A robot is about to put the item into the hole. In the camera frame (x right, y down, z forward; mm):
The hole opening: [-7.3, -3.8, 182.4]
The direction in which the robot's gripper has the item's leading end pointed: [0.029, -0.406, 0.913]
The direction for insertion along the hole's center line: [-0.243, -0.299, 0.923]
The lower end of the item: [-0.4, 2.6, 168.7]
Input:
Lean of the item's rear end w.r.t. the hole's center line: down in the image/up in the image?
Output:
Down
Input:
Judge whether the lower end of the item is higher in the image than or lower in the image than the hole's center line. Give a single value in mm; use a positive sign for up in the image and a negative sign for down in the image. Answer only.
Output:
-2
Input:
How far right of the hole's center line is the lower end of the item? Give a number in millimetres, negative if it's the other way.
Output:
+3
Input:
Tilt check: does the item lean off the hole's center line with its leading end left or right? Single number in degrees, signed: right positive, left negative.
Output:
+15.6
